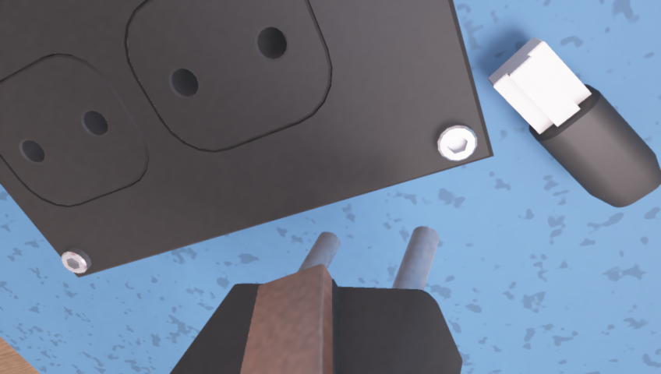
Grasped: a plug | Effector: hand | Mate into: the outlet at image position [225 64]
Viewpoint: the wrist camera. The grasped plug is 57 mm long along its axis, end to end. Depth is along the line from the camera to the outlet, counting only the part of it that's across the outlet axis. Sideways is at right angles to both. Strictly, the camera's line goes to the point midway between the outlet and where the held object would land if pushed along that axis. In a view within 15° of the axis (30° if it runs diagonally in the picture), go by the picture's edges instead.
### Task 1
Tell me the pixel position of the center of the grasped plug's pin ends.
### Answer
(375, 236)

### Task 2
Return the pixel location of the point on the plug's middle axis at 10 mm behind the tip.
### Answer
(355, 279)

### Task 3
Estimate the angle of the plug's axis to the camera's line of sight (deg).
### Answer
49

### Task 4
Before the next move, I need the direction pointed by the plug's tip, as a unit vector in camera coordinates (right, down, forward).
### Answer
[0.39, -0.61, 0.69]

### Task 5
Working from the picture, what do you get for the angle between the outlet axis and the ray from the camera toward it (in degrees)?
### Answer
25

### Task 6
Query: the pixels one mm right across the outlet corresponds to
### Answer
5.8

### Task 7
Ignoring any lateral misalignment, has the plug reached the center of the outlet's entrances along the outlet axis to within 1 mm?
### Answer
no

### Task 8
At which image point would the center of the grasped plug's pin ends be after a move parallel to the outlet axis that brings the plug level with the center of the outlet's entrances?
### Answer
(378, 204)

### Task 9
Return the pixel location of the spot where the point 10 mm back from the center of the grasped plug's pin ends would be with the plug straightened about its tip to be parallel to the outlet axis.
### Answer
(371, 272)

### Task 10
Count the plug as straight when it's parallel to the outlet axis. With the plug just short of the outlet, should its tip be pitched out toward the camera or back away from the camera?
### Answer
Back away from the camera

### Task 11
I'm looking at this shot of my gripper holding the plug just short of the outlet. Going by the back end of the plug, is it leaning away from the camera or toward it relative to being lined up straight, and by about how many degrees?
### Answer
Away from the camera, 18°

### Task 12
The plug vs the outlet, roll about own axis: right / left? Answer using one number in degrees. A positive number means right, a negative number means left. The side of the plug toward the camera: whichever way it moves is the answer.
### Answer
0

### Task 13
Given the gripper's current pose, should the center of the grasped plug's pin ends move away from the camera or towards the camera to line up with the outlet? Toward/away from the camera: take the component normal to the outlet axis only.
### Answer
towards

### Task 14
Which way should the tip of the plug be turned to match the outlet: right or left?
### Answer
Left
